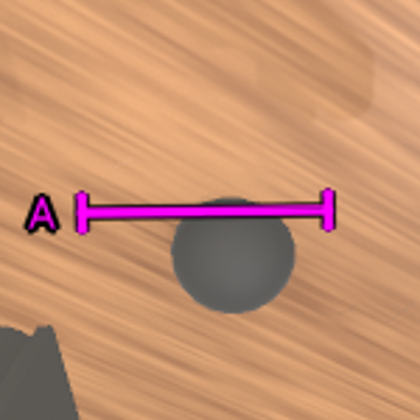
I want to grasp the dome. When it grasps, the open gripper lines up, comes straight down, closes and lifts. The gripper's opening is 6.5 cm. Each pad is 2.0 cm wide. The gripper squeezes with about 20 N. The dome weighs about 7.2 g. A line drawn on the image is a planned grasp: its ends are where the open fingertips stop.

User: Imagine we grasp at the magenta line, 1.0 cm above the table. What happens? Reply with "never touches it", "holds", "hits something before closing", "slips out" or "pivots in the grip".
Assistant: slips out
